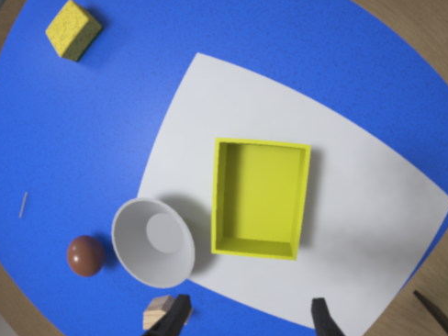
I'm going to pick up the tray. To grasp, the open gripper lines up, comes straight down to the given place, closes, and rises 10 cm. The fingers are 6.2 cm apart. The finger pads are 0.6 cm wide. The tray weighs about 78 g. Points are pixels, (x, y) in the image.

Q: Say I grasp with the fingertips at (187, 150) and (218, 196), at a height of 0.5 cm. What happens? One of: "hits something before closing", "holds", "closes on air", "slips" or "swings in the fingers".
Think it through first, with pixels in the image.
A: Way in: a finger hits the tray at (213, 201).
Answer: hits something before closing
